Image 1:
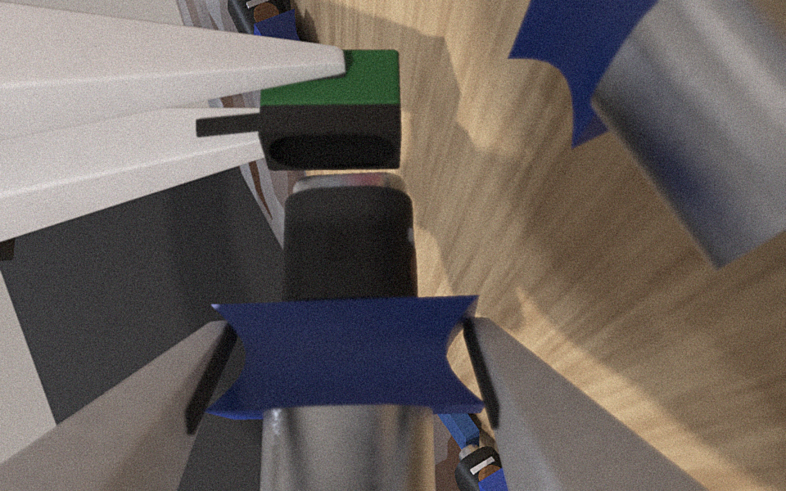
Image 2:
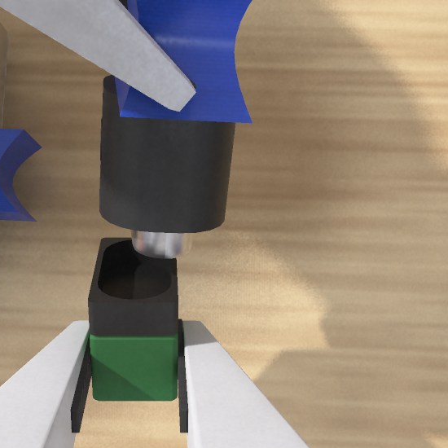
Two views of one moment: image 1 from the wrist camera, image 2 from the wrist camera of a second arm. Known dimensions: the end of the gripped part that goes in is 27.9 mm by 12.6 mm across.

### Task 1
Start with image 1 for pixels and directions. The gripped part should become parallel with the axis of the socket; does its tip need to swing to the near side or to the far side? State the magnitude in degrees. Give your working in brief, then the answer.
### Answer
If it were straight, the gripped part would be seen about 62° from end-on
It's seen about 66° from end-on
Its tail end leans 66 - 62 = 4° to the far side, so its tip points to the near side
Final answer: 4° to the far side
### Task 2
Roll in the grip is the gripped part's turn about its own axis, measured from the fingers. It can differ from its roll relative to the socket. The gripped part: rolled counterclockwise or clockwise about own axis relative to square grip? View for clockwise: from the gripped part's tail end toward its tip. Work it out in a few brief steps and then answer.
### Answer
Across its tip, its midline runs from (297,186) to (403,181)
Square in the fingers, that would run from (296,184) to (403,183)
So it's rolled about 5° counterclockwise
Final answer: counterclockwise
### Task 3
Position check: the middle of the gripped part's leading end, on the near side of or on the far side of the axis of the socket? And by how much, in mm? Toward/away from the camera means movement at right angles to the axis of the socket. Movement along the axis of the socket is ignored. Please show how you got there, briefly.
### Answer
Image 1: tip at (350,183), socket at (332,151)
Image 2: tip at (158,233), socket at (135,266)
Let g be the gap along the axis, d the offset away from image 1's camera, and s the offset to the right in image 1
s ≈ 4.4 mm
In image 1 it looks 7.6 mm out along the axis: 0.86 g + 0.51 d - 0.01 s = 7.6
In image 2 it looks 5.1 mm across the axis (right is positive): 1.0 d + 0.1 s = 5.1
Solving: g = 6.1 mm, d = 4.7 mm
Final answer: 4.7 mm to the far side
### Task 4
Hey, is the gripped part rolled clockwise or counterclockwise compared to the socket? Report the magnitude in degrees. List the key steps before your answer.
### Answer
Across its tip, its midline runs from (297,186) to (403,181)
Matched to the socket, that would run from (296,184) to (403,183)
So it's rolled about 5° counterclockwise
Final answer: 5° counterclockwise
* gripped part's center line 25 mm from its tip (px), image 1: (350,282)
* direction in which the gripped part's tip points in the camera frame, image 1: [-0.02, -0.95, 0.32]
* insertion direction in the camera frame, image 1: [-0.03, -0.92, 0.38]
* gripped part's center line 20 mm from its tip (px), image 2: (165,144)
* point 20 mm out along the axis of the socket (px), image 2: (134,178)
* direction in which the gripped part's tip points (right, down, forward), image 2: [-0.07, 0.91, 0.40]
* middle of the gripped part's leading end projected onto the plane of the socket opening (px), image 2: (158,258)
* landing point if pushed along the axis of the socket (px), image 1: (350,162)
